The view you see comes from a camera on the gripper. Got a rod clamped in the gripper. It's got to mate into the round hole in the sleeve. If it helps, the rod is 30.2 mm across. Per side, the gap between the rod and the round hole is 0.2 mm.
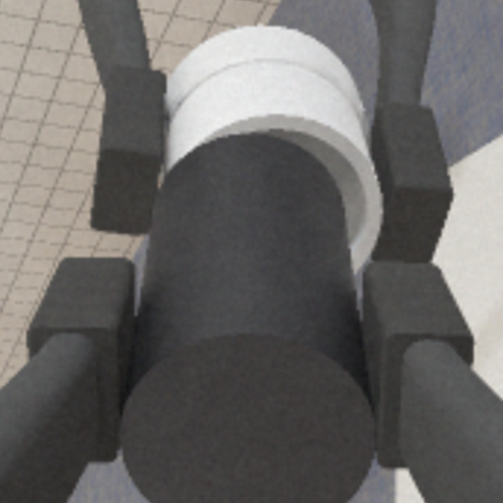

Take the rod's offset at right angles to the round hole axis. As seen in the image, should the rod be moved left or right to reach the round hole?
Right
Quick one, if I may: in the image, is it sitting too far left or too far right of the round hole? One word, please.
left
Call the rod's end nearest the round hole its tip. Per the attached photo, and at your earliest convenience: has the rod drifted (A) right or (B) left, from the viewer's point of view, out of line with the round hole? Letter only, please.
B
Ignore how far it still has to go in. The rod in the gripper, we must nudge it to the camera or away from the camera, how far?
Away from the camera, 2.8 mm.
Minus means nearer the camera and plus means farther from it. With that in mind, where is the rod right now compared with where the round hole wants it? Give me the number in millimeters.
-2.8 mm
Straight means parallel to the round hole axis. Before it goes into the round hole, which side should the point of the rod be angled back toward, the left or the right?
It should be angled back toward the left.
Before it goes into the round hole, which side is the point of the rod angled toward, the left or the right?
It's angled toward the right.
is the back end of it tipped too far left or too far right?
left
